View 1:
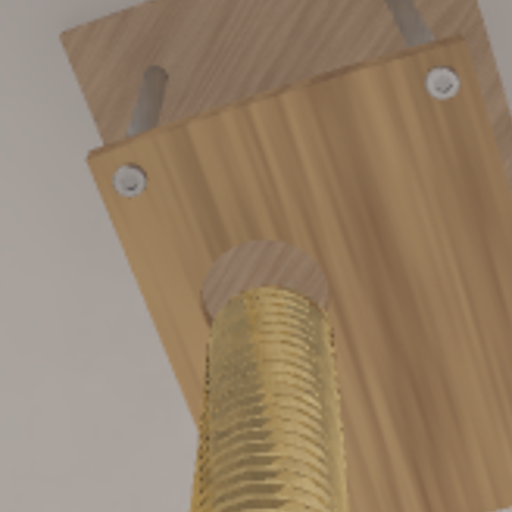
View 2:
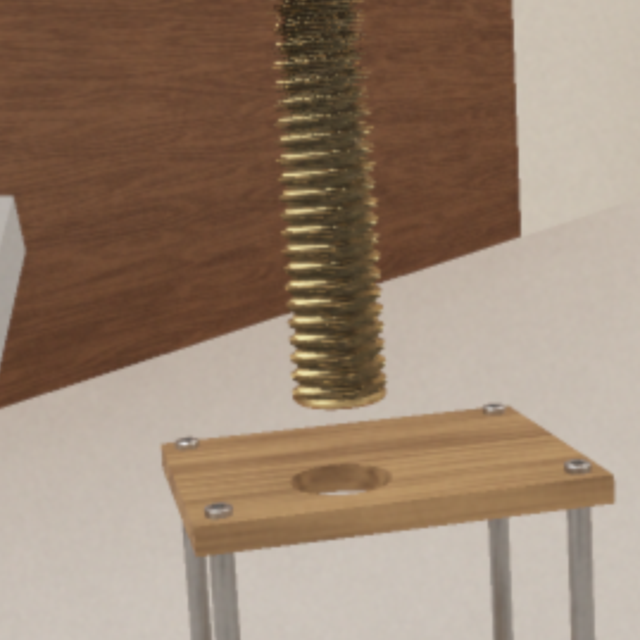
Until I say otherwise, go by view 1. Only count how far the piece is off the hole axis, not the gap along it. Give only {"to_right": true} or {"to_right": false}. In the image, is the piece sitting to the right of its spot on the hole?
{"to_right": true}

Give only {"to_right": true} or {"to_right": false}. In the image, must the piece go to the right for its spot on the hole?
{"to_right": false}

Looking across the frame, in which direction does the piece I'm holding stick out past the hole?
To the right.
